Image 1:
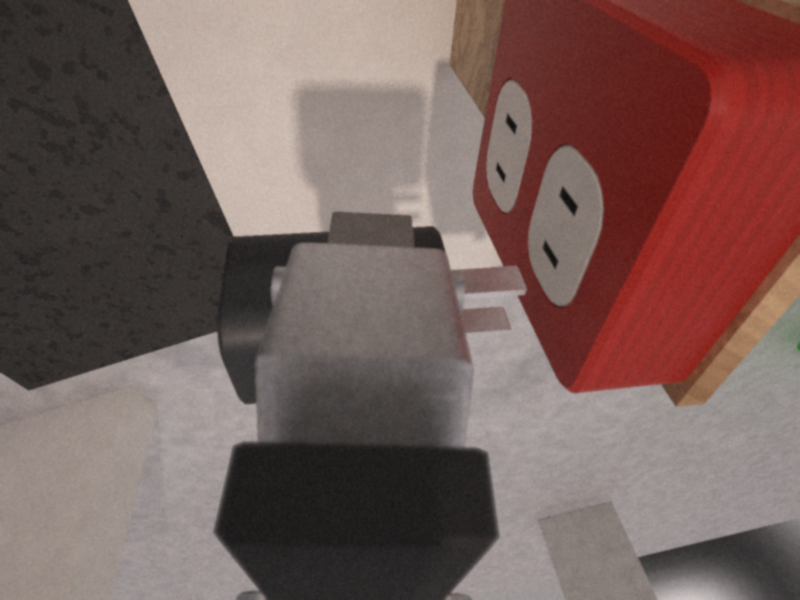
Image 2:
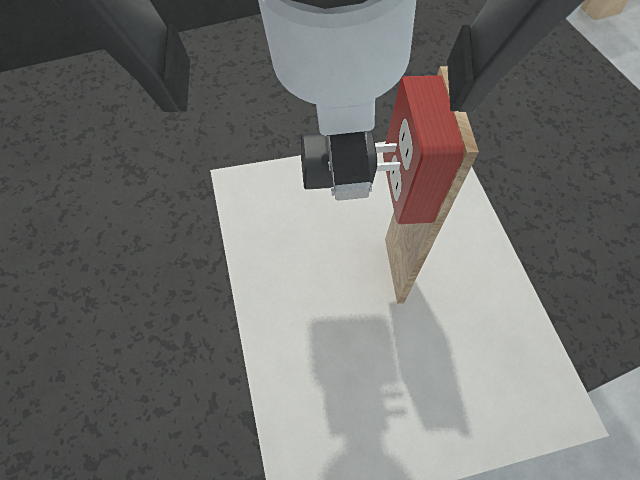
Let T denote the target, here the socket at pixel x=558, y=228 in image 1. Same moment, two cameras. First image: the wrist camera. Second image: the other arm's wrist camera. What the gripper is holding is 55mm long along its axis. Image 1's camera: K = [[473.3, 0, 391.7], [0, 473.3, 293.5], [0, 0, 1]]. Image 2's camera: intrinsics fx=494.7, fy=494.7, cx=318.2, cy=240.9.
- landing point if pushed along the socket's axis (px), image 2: (411, 156)
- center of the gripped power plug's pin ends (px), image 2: (397, 156)

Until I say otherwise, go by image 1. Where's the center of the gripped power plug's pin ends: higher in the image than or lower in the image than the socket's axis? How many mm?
lower, 14 mm

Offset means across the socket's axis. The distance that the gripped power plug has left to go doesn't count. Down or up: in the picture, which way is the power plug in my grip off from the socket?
down

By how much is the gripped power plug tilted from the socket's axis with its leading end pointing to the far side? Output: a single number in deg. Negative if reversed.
-1

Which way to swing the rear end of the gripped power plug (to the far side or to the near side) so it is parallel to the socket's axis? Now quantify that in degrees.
near side, 1 degree
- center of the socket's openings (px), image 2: (405, 144)
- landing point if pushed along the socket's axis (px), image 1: (550, 297)
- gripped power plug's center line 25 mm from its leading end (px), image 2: (355, 159)

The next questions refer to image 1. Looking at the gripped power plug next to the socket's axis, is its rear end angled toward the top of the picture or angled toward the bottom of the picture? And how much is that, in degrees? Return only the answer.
0 degrees
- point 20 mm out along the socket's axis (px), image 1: (458, 234)
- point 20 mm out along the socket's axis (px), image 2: (372, 145)

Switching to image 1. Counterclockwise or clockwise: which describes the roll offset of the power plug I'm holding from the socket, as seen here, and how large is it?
Clockwise, 6°.

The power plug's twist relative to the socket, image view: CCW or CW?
CW
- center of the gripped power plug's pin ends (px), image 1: (514, 300)

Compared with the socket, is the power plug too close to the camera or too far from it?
Too far
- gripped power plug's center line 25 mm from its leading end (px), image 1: (392, 309)

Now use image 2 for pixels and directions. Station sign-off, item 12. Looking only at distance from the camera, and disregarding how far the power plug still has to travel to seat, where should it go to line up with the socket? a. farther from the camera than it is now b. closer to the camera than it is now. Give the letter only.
a

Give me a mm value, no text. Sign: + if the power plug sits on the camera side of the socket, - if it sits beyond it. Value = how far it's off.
13

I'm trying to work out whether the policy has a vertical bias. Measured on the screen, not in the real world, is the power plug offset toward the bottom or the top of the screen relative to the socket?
Bottom

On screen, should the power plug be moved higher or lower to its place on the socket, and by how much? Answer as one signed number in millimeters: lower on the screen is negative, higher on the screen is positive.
+7 mm
